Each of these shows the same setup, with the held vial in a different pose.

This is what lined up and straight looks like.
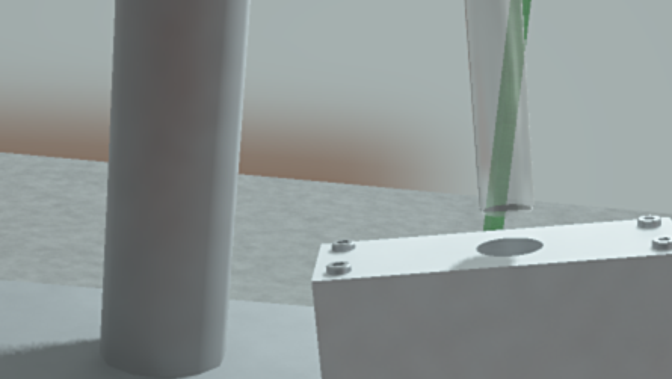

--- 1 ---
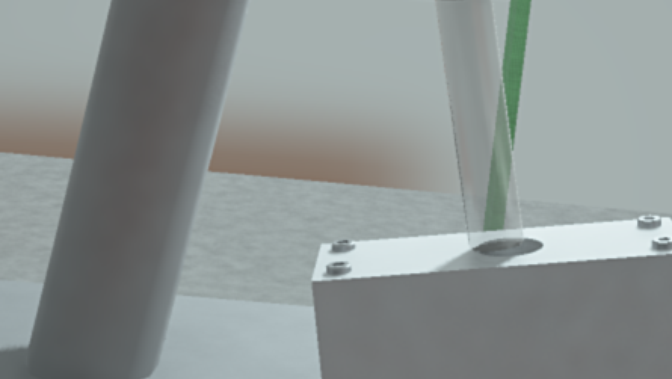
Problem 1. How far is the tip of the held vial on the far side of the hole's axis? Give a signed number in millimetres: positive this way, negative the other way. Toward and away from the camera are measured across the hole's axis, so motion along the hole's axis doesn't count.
-1.8

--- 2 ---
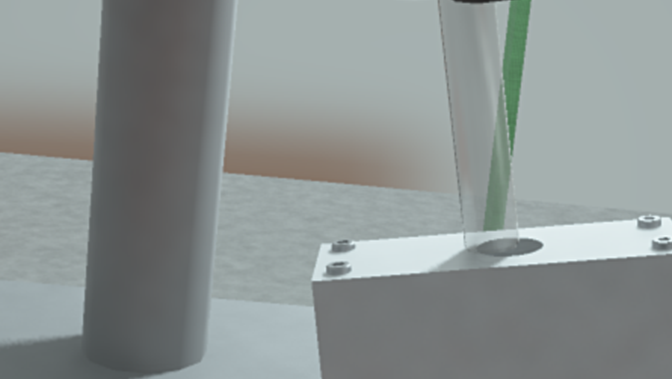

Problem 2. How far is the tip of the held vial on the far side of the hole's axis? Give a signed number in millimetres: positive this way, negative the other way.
-0.6
